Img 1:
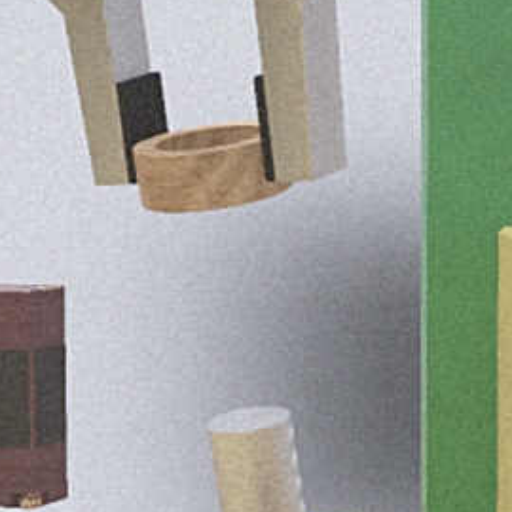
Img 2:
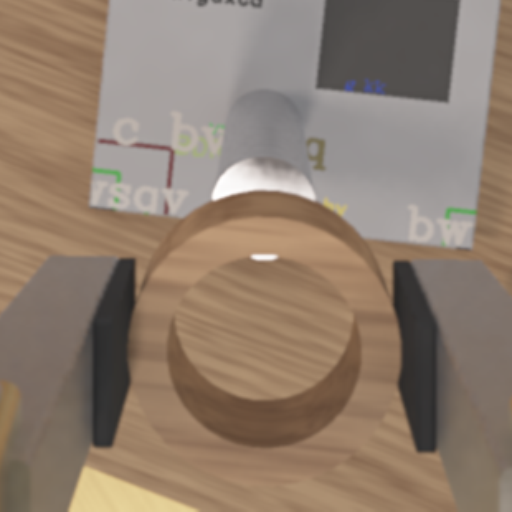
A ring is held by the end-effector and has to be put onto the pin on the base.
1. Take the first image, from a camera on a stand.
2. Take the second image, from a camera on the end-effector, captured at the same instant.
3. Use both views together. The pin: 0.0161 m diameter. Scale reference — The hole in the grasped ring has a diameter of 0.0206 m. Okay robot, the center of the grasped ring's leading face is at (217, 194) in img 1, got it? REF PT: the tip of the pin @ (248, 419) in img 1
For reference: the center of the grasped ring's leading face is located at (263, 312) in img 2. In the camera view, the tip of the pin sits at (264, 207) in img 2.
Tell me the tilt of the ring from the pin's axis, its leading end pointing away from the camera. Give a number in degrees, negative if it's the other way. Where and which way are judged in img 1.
0.0
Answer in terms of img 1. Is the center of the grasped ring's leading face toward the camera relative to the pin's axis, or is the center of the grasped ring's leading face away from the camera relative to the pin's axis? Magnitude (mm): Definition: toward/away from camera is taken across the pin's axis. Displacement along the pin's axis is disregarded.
1.1 mm away
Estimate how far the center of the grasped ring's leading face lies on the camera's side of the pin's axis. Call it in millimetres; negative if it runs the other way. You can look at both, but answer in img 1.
-1.1
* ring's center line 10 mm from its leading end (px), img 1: (209, 141)
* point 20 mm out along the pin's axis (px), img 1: (232, 318)
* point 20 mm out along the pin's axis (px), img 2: (263, 252)
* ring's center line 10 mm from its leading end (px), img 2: (264, 349)
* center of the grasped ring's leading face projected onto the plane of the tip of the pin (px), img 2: (263, 199)
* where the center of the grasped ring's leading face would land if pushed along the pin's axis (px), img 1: (251, 417)
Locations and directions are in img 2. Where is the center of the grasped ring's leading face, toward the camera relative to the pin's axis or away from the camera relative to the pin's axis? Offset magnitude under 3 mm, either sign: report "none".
none
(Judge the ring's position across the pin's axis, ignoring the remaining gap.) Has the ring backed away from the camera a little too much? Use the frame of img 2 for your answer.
No
